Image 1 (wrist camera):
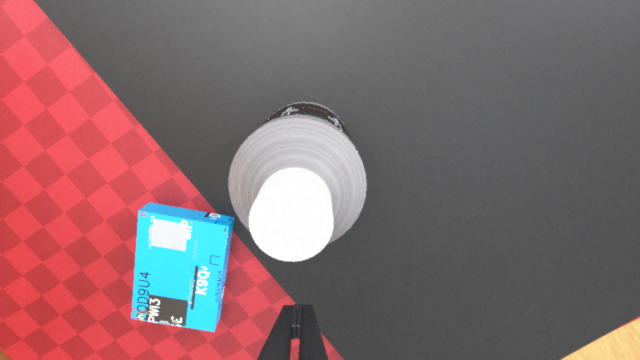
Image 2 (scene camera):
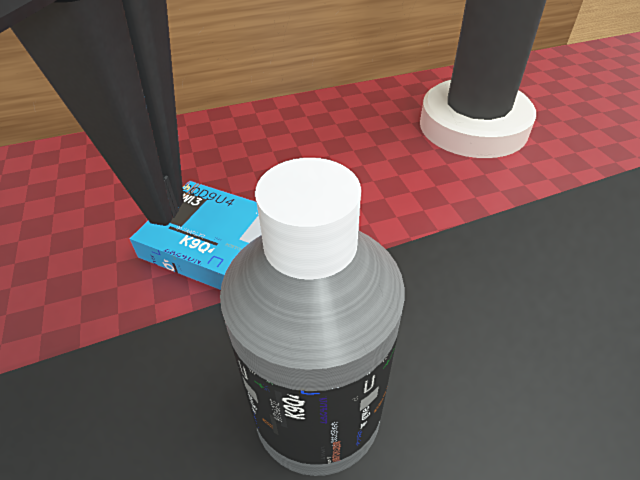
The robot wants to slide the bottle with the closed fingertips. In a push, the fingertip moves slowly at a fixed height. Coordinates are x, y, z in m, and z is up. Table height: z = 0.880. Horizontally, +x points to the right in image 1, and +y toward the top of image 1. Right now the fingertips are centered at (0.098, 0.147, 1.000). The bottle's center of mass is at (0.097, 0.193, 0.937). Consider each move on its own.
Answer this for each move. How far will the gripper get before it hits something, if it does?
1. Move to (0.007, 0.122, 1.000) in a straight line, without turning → All the way
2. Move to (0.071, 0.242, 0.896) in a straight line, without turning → About 0.027 m
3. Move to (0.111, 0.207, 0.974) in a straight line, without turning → About 0.027 m
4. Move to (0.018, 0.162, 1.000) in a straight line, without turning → All the way
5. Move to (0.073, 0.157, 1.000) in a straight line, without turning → All the way
